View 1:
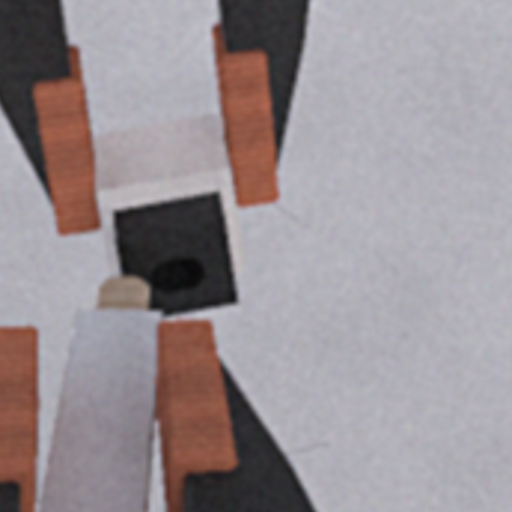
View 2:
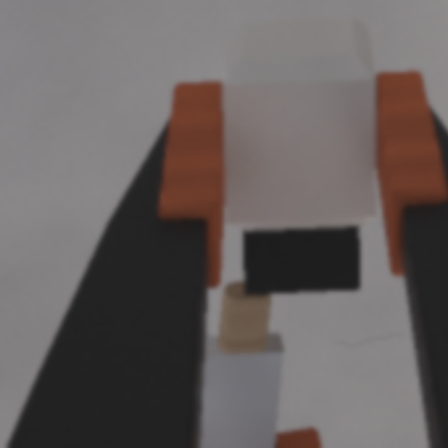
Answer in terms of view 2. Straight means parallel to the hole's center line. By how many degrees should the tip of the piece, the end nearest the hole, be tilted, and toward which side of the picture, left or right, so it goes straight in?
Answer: 6.6° to the left

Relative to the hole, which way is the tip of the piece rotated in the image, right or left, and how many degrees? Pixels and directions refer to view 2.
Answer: Right, 6.6 degrees

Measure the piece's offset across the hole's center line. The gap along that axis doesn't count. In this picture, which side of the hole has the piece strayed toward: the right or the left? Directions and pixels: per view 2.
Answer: It has strayed toward the left.

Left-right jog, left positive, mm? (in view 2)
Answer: -6 mm

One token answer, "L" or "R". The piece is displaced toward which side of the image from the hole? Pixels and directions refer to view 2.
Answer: L
